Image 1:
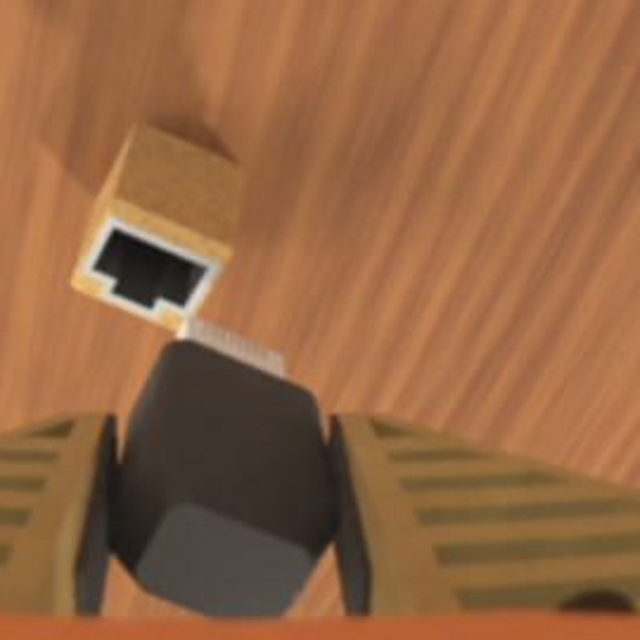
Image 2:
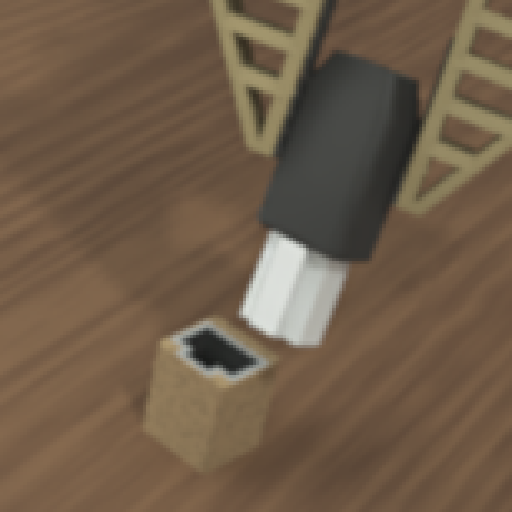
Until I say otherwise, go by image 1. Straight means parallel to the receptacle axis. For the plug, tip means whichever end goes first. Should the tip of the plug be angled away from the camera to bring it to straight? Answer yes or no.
no

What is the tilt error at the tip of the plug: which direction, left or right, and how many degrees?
Left, 2°

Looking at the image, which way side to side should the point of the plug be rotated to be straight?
Right

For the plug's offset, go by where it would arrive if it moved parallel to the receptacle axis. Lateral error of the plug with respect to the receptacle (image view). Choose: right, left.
Right

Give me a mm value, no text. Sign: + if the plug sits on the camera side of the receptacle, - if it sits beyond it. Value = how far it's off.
-2.8

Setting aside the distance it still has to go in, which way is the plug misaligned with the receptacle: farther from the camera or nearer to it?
Farther
